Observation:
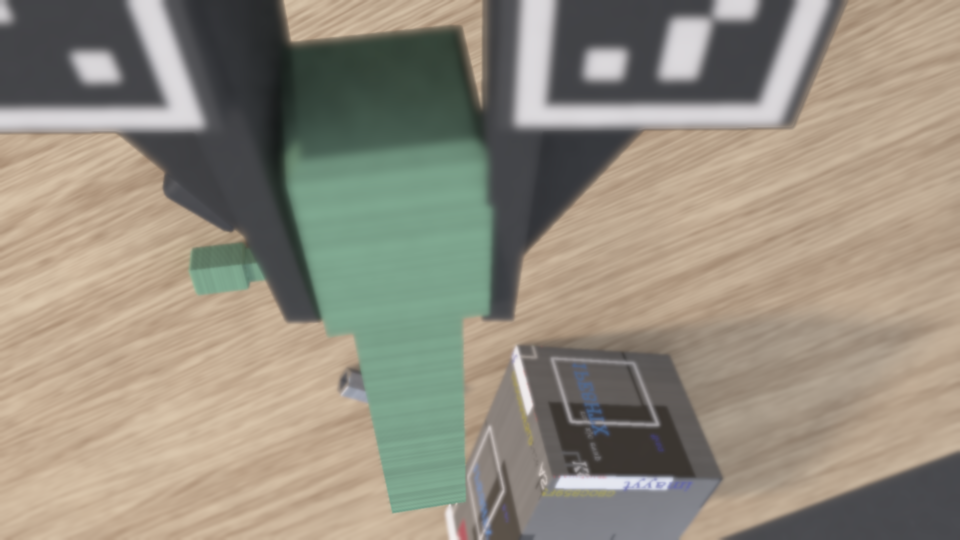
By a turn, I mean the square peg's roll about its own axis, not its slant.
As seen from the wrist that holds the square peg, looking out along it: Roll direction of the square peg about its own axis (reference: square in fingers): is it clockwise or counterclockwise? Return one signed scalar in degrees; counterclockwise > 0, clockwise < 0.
9

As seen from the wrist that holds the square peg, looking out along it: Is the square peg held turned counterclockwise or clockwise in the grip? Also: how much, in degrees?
9° counterclockwise
